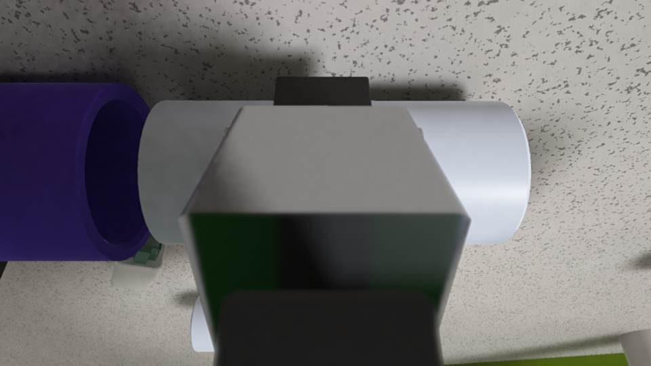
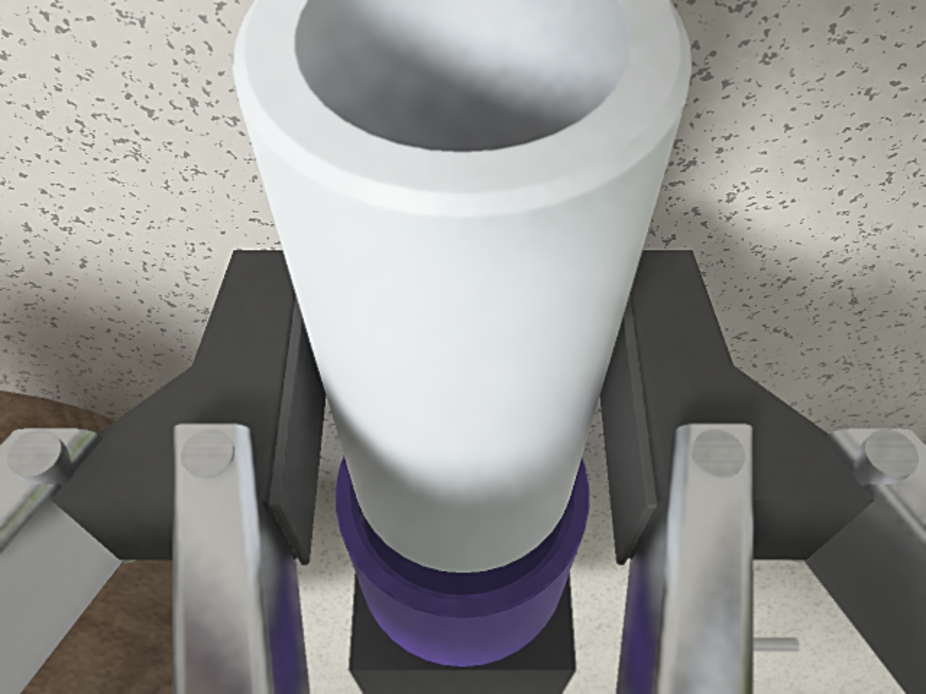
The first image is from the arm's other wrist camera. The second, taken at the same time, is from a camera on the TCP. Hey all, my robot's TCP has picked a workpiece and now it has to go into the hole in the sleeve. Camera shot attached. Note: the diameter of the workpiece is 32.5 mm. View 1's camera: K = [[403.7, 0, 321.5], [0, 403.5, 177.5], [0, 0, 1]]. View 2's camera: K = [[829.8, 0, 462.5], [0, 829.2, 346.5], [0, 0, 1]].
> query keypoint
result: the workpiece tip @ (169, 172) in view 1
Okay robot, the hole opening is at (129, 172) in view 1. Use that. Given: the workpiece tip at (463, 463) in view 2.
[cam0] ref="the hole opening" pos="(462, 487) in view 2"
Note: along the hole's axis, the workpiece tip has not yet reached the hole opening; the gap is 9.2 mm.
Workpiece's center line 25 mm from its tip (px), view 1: (279, 172)
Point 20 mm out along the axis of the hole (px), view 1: (216, 172)
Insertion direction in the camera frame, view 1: [-1.00, 0.00, 0.00]
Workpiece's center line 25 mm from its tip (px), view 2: (463, 379)
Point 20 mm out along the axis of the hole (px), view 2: (462, 431)
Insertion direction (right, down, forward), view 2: [0.00, 0.53, 0.85]
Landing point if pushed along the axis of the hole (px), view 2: (463, 487)
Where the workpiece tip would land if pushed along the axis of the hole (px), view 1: (129, 172)

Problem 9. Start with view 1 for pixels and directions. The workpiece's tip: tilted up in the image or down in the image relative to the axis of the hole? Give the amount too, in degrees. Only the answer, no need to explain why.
0.0 degrees
